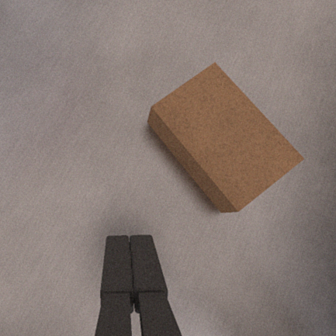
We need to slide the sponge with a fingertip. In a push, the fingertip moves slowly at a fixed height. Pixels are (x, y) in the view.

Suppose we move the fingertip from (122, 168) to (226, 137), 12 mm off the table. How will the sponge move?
It slides along with almost no turn.
